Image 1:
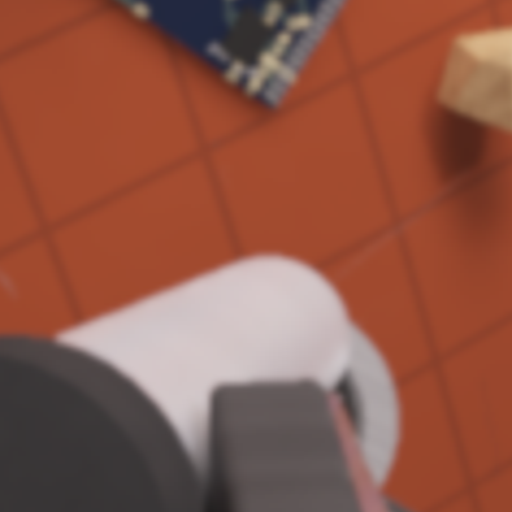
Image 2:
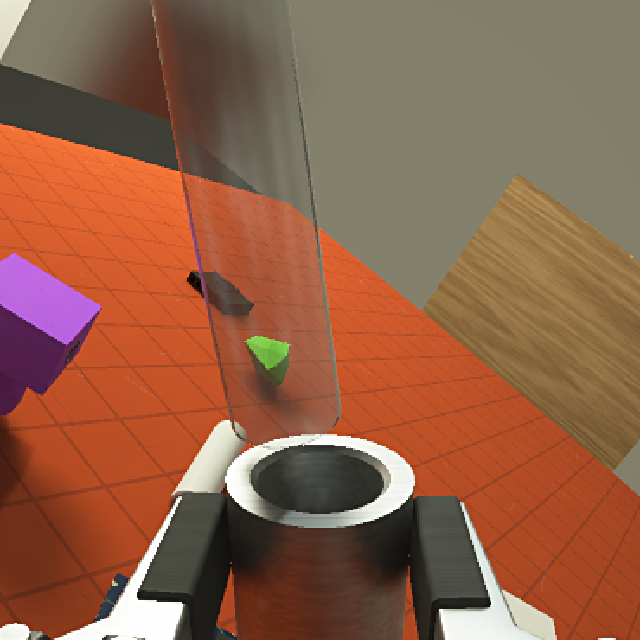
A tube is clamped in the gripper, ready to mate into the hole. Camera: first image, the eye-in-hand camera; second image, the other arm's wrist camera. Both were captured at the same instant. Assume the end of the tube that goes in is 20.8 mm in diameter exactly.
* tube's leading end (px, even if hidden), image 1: (268, 338)
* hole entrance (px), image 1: (269, 424)
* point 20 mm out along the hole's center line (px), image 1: (276, 440)
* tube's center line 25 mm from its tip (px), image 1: (237, 361)
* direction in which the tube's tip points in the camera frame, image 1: [0.26, 0.08, 0.96]
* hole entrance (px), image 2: (320, 476)
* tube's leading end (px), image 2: (286, 419)
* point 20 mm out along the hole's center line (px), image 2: (320, 371)
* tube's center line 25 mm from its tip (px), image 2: (266, 297)
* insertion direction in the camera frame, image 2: [-0.01, 0.95, 0.31]
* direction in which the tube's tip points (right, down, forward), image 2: [0.12, 0.89, 0.43]
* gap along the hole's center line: 0.0065 m
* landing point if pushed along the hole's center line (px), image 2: (287, 450)
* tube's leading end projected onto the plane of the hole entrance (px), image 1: (266, 336)
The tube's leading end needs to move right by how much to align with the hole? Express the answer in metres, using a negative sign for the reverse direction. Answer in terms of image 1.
0.0004
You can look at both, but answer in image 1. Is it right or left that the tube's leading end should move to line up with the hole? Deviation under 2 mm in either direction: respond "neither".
neither
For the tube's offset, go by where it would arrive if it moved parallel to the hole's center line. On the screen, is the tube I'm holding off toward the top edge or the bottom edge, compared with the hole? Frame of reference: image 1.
top
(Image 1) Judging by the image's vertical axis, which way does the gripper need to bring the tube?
Down
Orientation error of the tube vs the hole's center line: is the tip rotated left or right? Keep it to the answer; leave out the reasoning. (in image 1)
right
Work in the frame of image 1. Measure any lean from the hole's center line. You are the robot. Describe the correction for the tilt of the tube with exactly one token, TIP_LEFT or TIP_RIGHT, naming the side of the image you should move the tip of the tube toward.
TIP_LEFT
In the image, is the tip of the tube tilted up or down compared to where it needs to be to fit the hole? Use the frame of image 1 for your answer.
up
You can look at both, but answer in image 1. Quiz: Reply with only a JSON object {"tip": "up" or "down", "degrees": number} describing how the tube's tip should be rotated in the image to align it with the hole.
{"tip": "down", "degrees": 3}
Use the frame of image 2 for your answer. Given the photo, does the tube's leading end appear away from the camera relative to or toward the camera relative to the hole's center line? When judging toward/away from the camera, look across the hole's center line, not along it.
away
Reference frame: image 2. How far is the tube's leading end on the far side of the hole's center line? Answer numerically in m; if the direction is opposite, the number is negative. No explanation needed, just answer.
0.0099
